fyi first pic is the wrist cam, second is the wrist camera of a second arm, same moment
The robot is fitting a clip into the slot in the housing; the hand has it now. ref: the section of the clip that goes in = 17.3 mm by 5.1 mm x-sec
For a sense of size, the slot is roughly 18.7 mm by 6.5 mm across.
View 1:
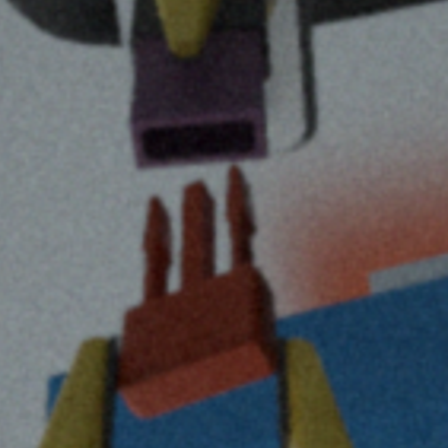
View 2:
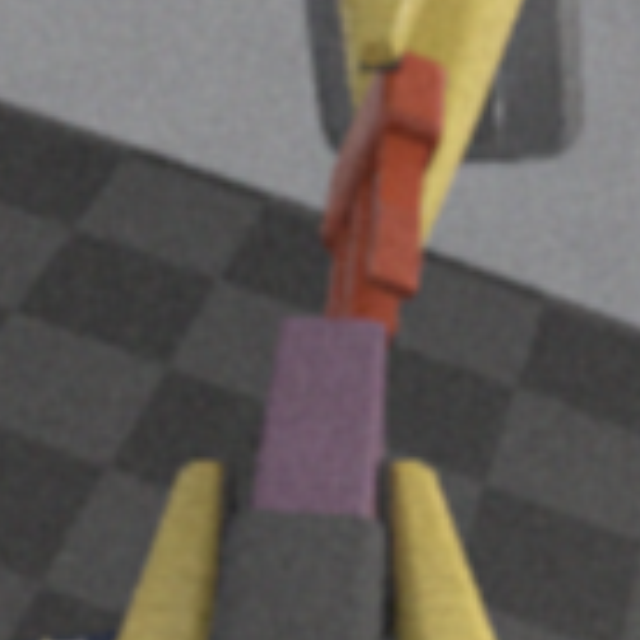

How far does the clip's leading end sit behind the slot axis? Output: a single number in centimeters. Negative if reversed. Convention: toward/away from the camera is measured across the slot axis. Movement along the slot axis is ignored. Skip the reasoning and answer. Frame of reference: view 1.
0.26
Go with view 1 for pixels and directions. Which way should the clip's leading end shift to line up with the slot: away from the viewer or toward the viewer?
toward
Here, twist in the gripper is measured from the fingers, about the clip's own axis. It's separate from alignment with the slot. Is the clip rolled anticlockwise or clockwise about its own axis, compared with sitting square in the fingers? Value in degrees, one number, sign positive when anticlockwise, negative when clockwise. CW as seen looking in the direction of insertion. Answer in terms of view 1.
26.6
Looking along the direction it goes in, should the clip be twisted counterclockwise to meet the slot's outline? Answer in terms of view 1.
No.
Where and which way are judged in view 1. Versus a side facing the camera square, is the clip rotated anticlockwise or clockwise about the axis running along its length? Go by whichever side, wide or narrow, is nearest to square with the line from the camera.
anticlockwise
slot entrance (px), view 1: (199, 140)
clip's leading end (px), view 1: (199, 192)
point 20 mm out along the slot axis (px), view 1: (198, 209)
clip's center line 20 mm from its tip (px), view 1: (198, 269)
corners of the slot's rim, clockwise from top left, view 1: (140, 128), (254, 118), (258, 152), (145, 162)
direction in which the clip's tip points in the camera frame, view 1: [-0.01, -0.70, 0.72]
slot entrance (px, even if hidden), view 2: (332, 408)
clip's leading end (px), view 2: (366, 339)
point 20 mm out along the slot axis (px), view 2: (346, 290)
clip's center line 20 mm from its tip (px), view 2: (377, 231)
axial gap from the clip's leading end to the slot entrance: 1.15 cm
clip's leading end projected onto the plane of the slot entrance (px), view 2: (358, 409)
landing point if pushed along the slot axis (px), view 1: (200, 153)
